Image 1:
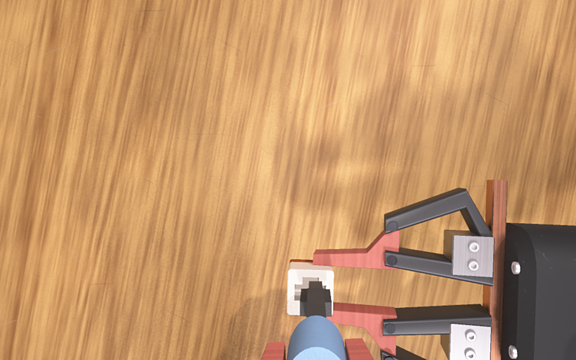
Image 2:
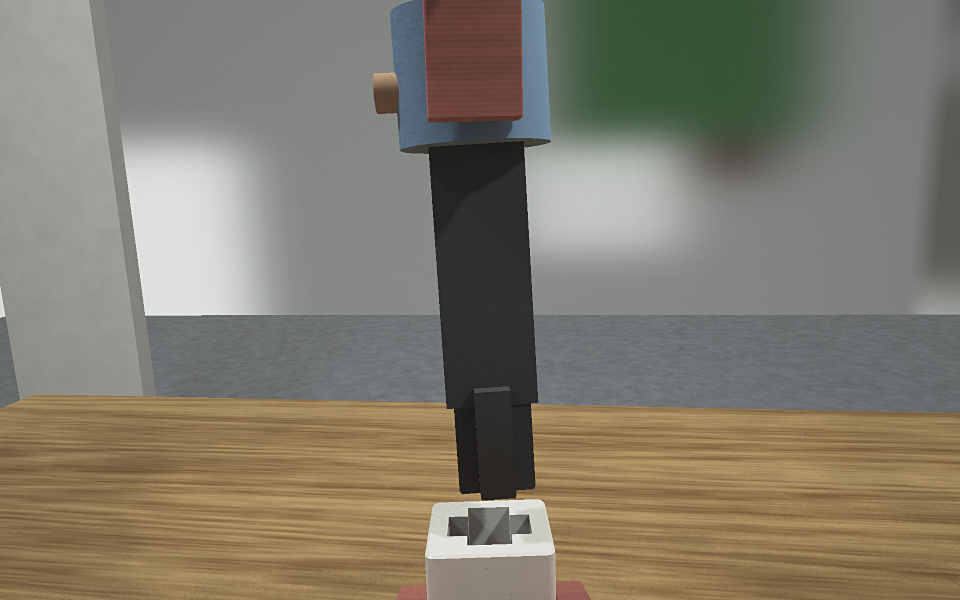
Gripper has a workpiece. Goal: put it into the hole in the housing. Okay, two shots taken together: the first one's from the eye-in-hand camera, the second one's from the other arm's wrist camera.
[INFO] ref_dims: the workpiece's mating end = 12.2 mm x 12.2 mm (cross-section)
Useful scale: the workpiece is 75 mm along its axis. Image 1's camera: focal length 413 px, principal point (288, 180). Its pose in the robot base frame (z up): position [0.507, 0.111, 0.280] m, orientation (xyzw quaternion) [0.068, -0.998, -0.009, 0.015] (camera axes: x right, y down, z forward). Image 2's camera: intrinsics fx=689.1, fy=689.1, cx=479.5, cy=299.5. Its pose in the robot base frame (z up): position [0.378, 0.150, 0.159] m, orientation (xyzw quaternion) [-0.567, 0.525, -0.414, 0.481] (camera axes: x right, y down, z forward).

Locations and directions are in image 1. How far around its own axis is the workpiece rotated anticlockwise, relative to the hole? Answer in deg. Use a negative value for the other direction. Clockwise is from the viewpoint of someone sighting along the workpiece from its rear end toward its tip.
2
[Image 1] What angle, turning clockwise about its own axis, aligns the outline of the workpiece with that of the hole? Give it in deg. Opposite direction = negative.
2
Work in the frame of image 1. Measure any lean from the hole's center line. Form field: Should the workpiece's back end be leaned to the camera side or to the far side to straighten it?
The back end should be leaned 2° to the camera side.
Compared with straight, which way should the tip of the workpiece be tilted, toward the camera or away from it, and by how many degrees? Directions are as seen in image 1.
Away from the camera, 2°
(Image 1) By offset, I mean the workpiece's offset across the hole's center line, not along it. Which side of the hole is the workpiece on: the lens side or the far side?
the lens side
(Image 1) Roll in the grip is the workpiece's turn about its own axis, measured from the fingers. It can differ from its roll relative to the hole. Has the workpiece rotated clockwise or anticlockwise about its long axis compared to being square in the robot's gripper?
Clockwise
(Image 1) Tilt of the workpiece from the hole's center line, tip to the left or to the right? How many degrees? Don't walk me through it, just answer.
Right, 1 deg
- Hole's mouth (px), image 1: (310, 292)
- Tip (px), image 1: (315, 294)
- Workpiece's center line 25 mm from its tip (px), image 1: (315, 317)
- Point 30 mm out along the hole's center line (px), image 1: (311, 316)
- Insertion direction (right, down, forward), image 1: [0.04, -0.01, 1.00]
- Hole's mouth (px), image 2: (489, 525)
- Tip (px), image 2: (496, 485)
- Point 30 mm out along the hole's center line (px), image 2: (483, 350)
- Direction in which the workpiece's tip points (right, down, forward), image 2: [0.06, 0.99, 0.10]
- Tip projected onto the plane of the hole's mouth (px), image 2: (498, 530)
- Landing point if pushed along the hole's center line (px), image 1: (315, 289)
